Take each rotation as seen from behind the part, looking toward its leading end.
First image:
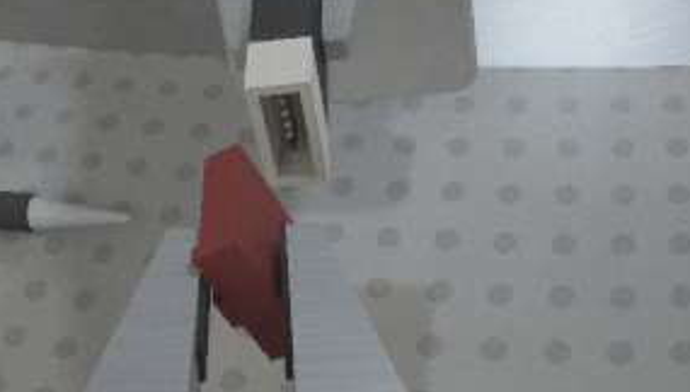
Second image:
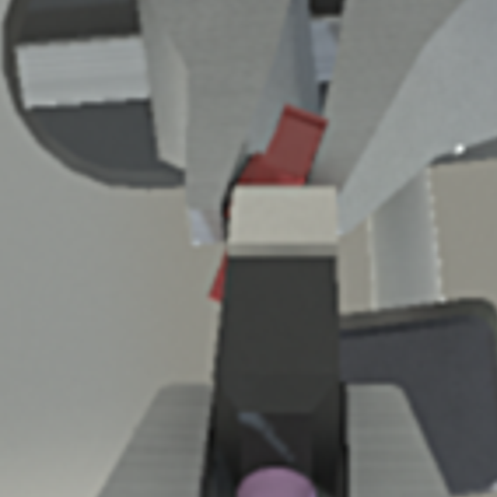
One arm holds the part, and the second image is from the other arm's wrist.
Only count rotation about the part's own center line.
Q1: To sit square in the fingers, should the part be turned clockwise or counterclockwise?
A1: clockwise
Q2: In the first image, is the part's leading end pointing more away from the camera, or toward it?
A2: away
